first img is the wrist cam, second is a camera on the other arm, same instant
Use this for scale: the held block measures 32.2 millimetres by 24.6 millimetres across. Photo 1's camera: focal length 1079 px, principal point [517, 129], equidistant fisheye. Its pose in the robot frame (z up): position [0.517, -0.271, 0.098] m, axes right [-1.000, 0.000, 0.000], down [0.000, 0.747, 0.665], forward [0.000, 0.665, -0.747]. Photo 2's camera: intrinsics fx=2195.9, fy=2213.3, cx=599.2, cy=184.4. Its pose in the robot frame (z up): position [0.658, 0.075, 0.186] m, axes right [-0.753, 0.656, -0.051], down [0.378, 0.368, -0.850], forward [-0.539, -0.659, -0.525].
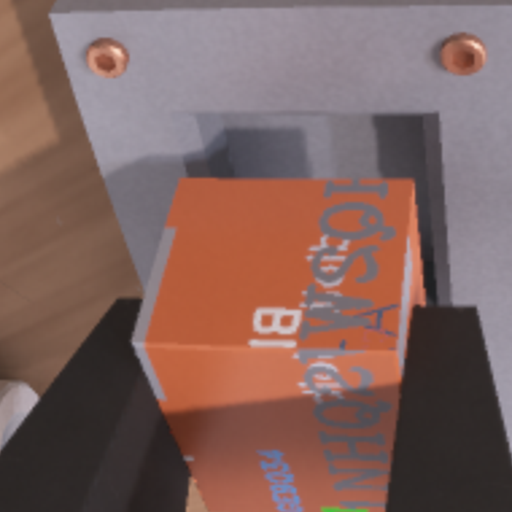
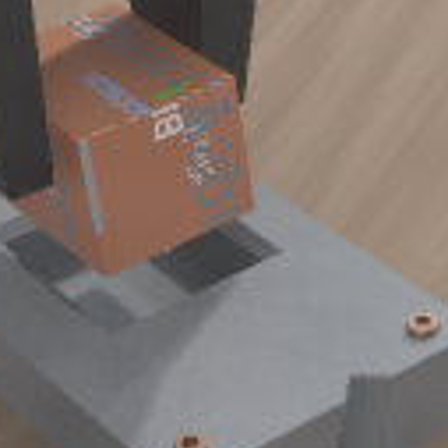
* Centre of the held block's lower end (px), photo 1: [315, 279]
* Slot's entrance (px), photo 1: [322, 231]
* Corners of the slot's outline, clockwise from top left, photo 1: [191, 126], [421, 126], [437, 320], [244, 316]
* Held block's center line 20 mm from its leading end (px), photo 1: [291, 429]
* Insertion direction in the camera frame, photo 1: [0.00, -0.67, 0.75]
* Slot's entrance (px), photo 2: [130, 241]
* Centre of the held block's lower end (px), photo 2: [123, 201]
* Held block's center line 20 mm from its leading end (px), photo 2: [99, 79]
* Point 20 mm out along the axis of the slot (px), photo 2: [107, 123]
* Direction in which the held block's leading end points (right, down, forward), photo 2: [0.05, 0.85, 0.52]
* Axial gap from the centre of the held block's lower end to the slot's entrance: 7.1 mm
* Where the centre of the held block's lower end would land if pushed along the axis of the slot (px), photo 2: [131, 242]
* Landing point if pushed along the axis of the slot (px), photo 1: [322, 233]
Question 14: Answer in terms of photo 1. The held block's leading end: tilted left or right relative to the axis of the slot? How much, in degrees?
0 degrees
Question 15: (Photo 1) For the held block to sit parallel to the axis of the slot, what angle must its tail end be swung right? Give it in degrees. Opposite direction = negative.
0
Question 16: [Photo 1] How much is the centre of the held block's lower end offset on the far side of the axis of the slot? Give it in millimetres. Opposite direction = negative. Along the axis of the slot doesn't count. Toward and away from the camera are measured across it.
0.3
